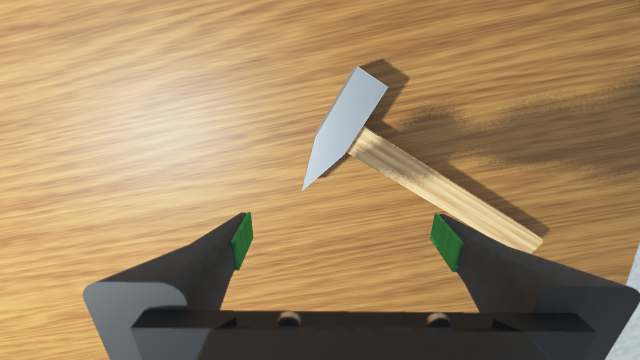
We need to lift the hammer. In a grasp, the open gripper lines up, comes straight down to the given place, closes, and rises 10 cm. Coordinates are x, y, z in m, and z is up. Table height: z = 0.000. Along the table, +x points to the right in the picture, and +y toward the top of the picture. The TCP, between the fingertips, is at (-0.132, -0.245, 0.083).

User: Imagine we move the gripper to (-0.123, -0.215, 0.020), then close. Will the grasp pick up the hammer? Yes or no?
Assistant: Yes

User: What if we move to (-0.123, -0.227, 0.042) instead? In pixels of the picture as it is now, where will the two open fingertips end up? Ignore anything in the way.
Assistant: (283, 161) and (424, 162)

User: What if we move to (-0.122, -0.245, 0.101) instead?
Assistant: (266, 249) and (476, 250)

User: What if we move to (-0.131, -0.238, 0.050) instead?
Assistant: (267, 183) and (411, 184)

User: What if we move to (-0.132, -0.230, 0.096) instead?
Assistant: (240, 210) and (451, 212)

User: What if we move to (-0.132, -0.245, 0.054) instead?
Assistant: (265, 197) and (410, 198)

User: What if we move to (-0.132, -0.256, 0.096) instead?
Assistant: (247, 262) and (438, 264)

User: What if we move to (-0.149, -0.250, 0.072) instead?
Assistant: (226, 222) and (388, 223)

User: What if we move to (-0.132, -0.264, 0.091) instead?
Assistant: (252, 270) and (432, 271)
